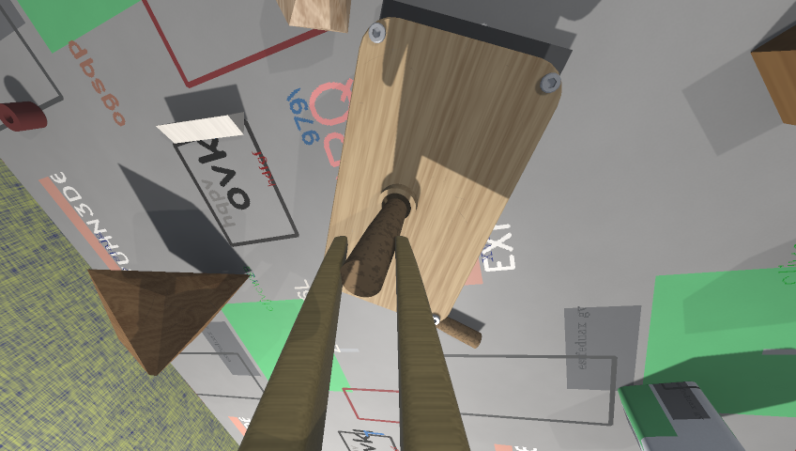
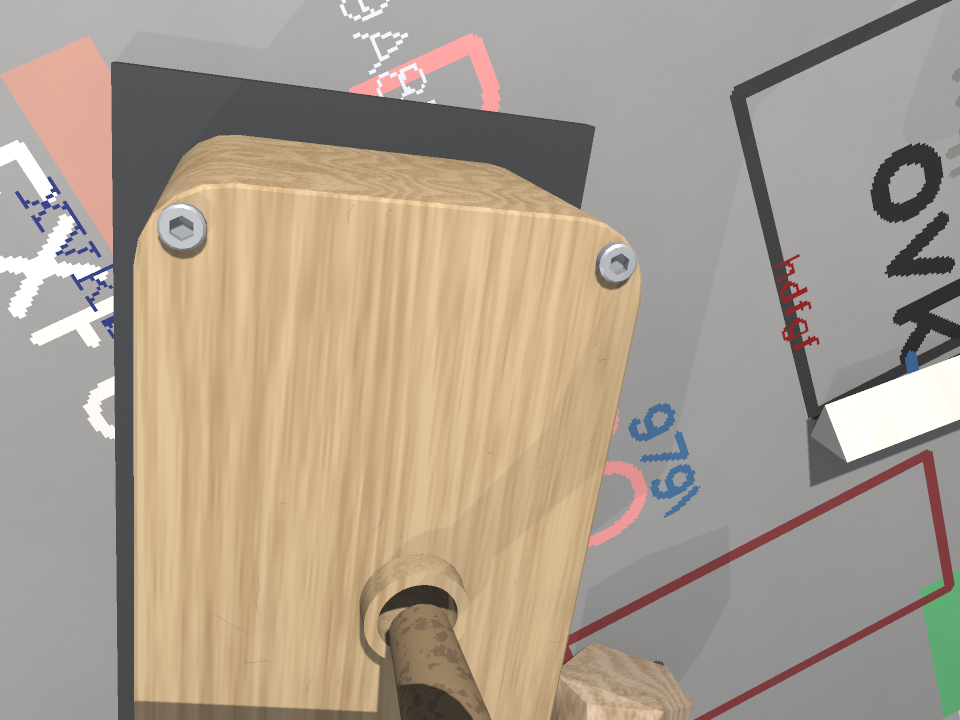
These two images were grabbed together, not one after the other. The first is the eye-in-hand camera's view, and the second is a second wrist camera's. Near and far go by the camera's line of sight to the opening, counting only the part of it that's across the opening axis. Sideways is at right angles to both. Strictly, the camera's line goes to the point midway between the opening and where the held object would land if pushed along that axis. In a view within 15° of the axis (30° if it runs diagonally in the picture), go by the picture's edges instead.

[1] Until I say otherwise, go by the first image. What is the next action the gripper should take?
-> It's lined up and straight, so guide it straight in.
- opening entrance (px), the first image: (396, 207)
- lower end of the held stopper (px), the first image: (395, 209)
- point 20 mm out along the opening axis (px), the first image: (383, 231)
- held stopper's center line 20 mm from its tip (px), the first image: (383, 234)
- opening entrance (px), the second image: (418, 619)
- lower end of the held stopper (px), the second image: (419, 629)
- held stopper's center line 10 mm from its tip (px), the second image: (432, 677)
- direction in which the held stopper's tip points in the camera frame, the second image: [-0.25, -0.36, 0.90]
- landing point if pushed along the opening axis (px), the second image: (416, 620)
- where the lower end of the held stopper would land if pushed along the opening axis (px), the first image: (396, 206)

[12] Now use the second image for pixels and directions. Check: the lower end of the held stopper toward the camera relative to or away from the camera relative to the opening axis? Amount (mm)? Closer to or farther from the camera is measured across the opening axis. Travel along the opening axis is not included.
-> away, 0.1 mm
